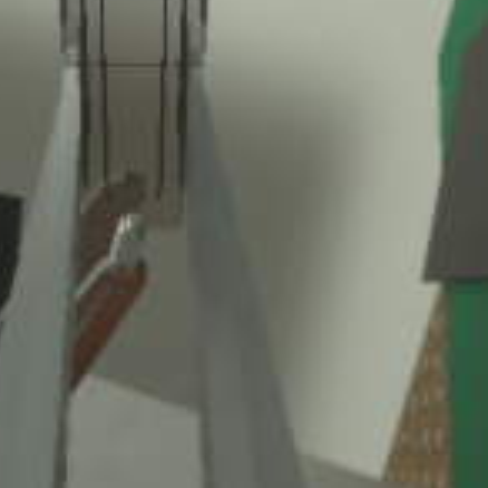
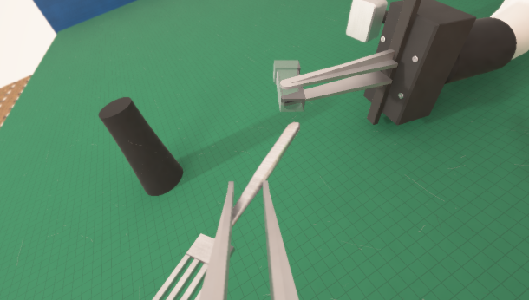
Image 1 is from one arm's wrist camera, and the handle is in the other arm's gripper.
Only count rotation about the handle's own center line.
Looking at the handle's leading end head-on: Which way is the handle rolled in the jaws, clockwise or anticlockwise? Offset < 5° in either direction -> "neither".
clockwise

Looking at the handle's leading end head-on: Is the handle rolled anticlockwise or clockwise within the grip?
clockwise
